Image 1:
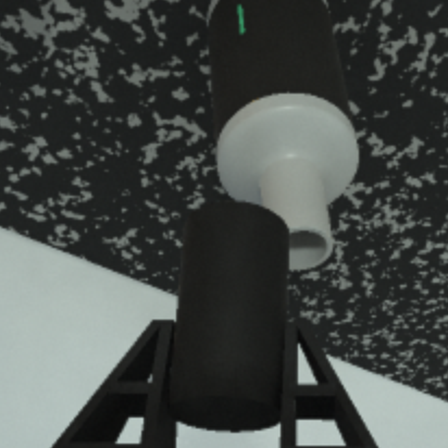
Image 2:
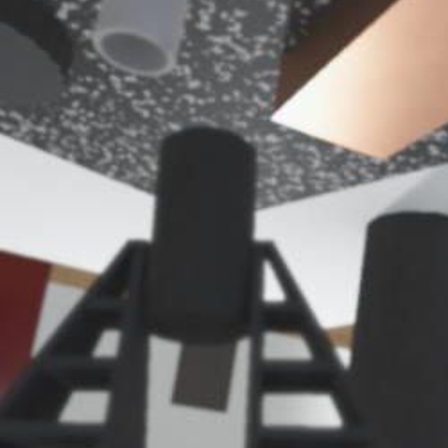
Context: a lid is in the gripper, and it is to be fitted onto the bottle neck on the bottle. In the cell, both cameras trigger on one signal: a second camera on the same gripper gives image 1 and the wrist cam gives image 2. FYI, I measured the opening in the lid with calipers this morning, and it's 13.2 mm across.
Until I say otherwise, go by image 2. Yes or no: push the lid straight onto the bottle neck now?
No. Tilt the lid's tail end 5° left and 10° farther from the camera, pivoting on its leading end. Shift the lid 13.4 mm left and 11.1 mm closer to the camera. Then slide it straight on.
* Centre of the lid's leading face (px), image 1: x=237, y=231
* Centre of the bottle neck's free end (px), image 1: x=300, y=249
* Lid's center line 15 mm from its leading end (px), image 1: x=232, y=321
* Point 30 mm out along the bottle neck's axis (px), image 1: x=322, y=400
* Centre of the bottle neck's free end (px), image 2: x=134, y=53
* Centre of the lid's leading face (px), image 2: x=208, y=155
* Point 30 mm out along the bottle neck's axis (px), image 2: x=91, y=257
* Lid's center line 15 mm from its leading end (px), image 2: x=203, y=240
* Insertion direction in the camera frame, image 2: [0.15, -0.97, 0.19]
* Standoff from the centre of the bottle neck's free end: 7.3 mm
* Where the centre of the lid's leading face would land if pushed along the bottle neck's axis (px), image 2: x=216, y=112
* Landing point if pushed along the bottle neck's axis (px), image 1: x=234, y=195
